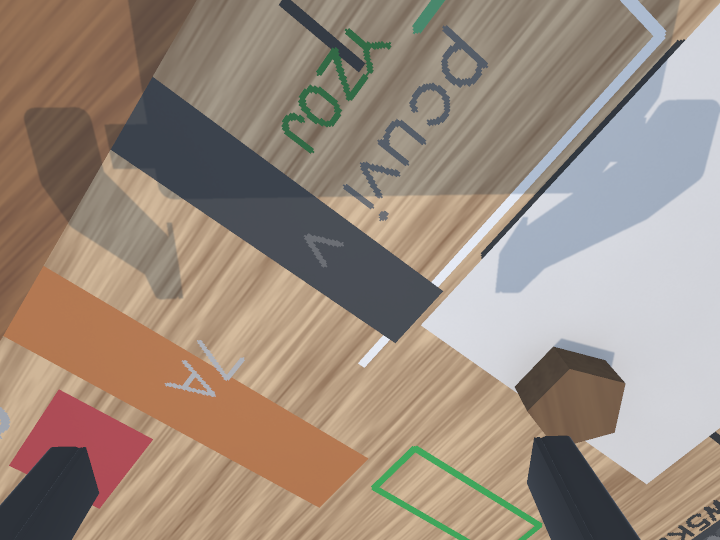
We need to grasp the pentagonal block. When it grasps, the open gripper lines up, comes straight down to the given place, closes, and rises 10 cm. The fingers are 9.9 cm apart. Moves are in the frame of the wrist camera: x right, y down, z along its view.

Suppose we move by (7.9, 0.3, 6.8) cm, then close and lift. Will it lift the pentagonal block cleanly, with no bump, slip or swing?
Yes

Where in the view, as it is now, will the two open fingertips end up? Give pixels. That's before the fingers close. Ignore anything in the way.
(412, 402) and (680, 396)

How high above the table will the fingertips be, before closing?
0.7 cm

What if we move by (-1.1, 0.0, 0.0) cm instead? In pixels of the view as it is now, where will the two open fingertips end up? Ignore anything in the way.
(45, 469) and (481, 460)

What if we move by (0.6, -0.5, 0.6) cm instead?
(133, 437) and (548, 428)

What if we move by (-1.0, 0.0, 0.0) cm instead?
(47, 469) and (484, 460)

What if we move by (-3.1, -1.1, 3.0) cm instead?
(44, 387) and (387, 380)

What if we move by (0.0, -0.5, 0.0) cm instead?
(93, 445) and (529, 436)

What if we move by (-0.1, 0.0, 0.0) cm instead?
(87, 469) and (523, 460)
